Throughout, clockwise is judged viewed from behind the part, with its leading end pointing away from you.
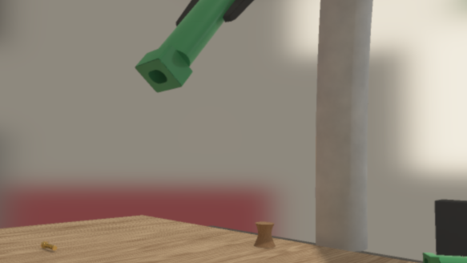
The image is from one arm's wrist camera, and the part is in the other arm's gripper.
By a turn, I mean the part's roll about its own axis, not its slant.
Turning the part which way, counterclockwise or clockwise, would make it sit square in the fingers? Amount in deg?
11 deg counterclockwise
